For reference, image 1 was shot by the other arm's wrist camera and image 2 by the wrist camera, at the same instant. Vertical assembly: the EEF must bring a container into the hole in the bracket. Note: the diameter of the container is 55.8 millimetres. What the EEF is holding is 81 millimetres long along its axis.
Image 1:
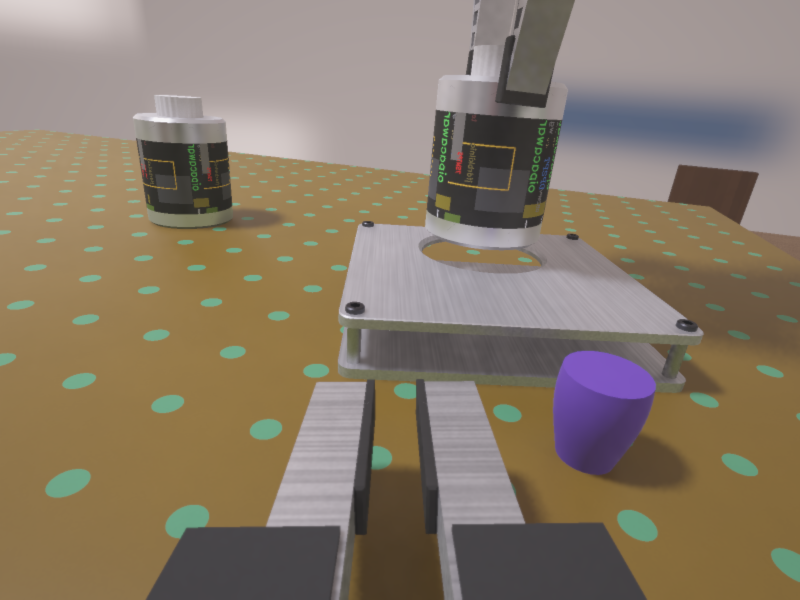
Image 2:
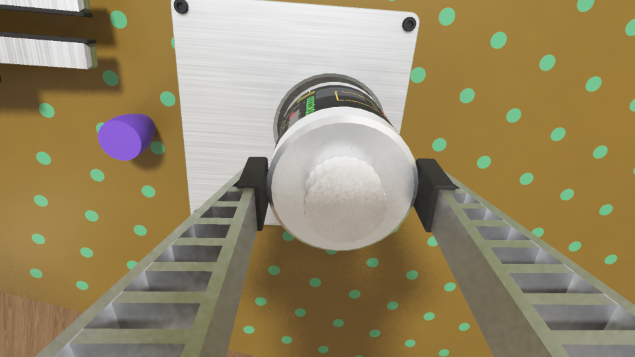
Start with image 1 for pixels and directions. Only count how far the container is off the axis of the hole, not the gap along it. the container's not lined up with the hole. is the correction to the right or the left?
to the right
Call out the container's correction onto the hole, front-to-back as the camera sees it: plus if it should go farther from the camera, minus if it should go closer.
-1.0 mm
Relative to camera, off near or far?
Far
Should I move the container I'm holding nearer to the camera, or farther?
I should move it nearer.
